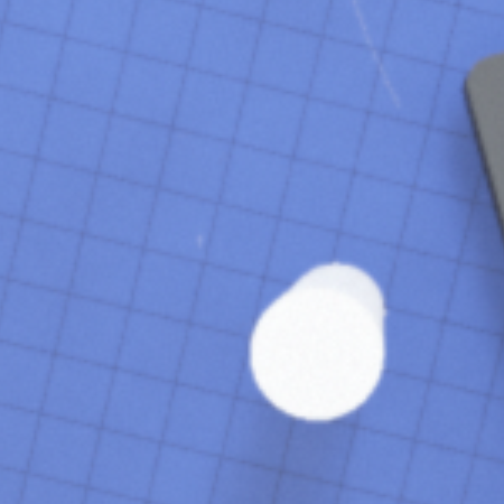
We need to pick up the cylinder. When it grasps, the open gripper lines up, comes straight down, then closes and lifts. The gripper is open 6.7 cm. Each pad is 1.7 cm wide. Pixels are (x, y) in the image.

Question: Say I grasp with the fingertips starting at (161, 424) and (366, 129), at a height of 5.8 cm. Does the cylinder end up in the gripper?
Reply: No
